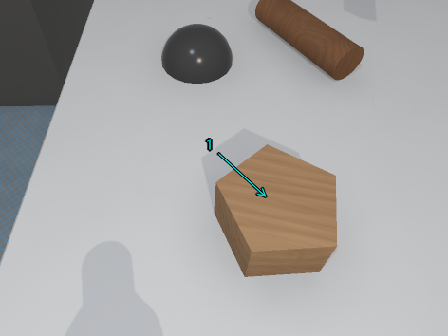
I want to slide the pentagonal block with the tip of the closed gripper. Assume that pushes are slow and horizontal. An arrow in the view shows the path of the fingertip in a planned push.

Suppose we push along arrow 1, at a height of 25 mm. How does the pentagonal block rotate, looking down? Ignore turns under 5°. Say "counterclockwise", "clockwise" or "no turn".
no turn
